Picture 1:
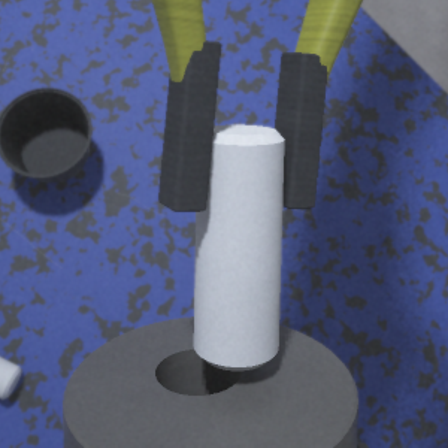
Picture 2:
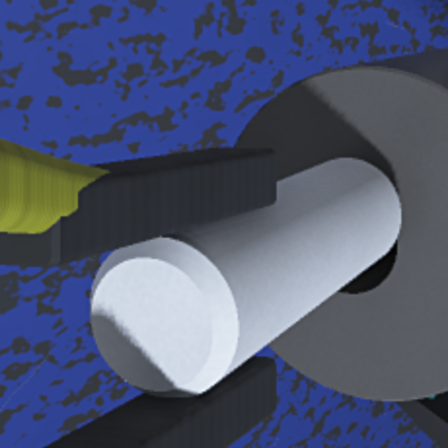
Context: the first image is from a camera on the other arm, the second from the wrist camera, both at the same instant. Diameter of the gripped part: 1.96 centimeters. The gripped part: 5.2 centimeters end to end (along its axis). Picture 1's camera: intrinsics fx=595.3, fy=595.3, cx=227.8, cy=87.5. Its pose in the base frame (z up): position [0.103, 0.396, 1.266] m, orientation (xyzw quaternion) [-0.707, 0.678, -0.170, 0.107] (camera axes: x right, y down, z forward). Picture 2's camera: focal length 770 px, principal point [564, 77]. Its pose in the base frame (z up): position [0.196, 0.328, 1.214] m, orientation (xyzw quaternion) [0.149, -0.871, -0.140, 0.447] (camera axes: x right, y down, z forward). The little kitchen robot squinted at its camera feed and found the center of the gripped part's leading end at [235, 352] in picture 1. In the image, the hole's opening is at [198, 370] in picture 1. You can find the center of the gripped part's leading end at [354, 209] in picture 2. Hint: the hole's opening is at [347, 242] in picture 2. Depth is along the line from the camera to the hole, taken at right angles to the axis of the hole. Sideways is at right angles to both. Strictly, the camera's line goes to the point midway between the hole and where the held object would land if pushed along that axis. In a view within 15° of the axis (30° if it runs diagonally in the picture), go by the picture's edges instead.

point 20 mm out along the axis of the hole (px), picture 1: [198, 285]
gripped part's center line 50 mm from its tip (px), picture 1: [240, 136]
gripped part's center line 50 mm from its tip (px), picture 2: [161, 319]
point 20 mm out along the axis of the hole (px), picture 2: [290, 281]
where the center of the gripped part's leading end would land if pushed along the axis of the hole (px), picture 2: [364, 203]
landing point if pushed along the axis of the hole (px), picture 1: [235, 370]
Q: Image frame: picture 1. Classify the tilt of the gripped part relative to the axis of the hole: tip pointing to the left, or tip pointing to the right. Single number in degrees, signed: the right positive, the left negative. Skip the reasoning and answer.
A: -1
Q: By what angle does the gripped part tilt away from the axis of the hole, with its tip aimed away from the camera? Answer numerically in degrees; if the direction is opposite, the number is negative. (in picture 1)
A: 0
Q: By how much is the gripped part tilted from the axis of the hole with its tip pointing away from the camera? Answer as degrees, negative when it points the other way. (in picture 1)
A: 0
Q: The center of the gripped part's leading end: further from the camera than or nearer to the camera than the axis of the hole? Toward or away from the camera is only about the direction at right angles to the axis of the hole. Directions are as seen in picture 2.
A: nearer
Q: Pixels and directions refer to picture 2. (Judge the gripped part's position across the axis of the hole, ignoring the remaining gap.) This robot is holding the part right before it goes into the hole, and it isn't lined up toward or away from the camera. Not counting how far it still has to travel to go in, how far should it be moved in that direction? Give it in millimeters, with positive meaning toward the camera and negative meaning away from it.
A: -7 mm
